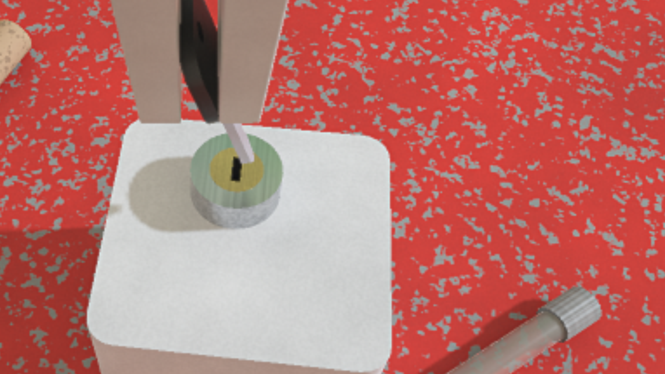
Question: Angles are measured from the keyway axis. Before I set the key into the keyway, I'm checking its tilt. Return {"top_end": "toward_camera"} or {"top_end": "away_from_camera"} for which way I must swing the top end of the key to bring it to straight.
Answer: {"top_end": "away_from_camera"}
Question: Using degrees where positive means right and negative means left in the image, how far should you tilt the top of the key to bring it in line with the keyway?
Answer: 17°
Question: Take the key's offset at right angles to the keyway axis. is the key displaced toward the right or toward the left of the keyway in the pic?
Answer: toward the right
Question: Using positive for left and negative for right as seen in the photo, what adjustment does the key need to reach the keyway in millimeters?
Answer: +2.7 mm
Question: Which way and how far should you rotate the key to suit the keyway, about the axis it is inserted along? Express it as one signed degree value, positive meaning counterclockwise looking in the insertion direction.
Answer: -7°
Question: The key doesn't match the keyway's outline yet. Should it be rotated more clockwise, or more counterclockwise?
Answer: It should be rotated more clockwise.
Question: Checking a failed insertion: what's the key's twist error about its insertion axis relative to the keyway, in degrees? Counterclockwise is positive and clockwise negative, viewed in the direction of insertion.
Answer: 7°
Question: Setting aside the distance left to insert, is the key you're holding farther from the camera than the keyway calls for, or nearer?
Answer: Nearer
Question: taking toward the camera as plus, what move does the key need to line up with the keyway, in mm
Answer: -3.0 mm
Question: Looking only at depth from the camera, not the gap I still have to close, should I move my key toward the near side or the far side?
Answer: Toward the far side.
